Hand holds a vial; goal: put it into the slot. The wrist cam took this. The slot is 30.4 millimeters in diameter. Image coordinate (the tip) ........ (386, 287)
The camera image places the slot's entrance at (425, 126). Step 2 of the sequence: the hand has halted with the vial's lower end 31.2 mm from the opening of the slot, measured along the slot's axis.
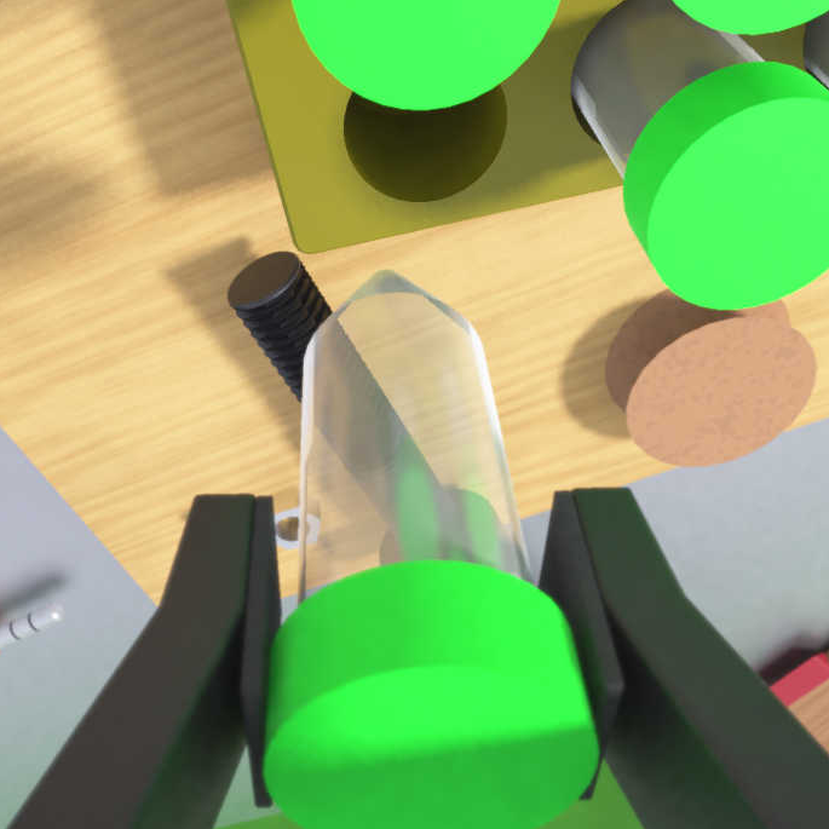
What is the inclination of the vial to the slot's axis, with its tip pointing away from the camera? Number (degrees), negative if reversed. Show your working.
If it were straight, the vial would be seen about 33° from end-on
It's seen about 31° from end-on
Its tail end leans 33 - 31 = 2° nearer to the camera, so its tip points further from the camera
Final answer: 2

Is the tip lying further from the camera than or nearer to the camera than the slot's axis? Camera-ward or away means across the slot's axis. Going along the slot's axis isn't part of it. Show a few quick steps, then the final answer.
Tip at (386, 287), slot at (425, 126)
Gap along the axis ≈ 31.2 mm
Pushed straight in, it lands at (369, 200)
Its miss has a component of 55.9 px further from the camera
Scale that way ≈ 4.94 px/mm
Offset = 55.9 / 4.94 = 11.3 mm
Final answer: Further

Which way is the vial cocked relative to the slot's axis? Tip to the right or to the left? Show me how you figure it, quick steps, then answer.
Tip at (386, 287)
50 mm back along its center line: (404, 482)
If it were straight, that would be at (425, 489)
The difference has a component of 18.1 px to the left
At about 7.54 px/mm, that's 18.1 / 7.54 = 2.4 mm
Its tail end leans asin(2.4 / 50) = 3° that way, so its tip points to the right
Final answer: Right
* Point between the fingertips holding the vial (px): (411, 551)
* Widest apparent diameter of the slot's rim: 168 px
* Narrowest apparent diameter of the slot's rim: 154 px
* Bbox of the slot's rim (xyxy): [343, 42, 507, 201]
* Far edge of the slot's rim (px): (441, 199)
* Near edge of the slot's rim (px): (407, 45)
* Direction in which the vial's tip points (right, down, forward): [-0.03, -0.65, 0.76]
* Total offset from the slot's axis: 17.7 mm
